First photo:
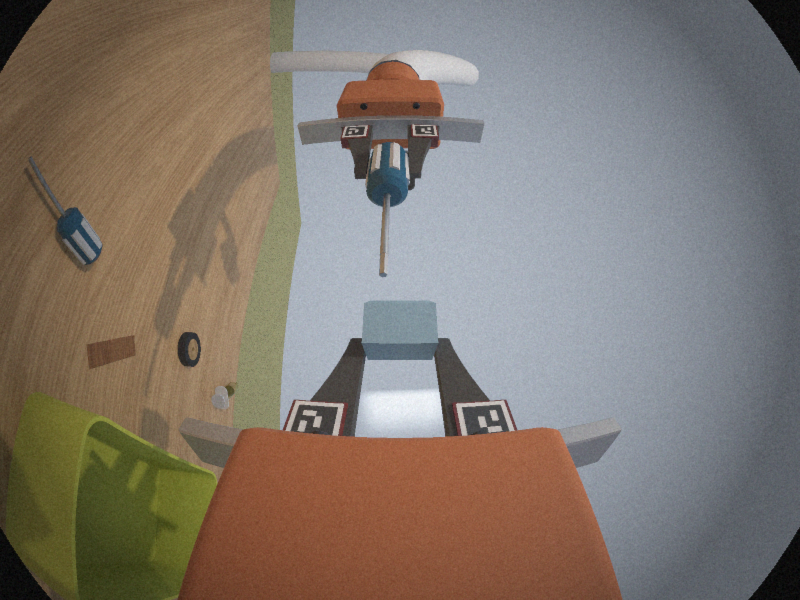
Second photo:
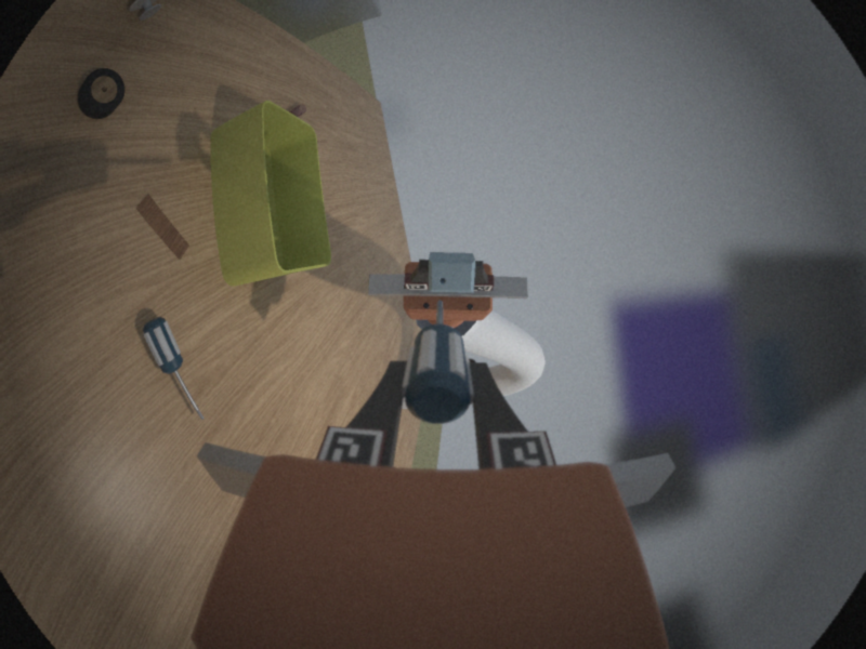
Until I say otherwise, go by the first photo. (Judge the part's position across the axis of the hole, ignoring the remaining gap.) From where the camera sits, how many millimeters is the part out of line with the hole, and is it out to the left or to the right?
1.8 mm, to the left

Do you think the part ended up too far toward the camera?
Yes

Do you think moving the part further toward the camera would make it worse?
Yes

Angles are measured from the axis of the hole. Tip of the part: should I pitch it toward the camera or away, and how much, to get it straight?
Away, 3°
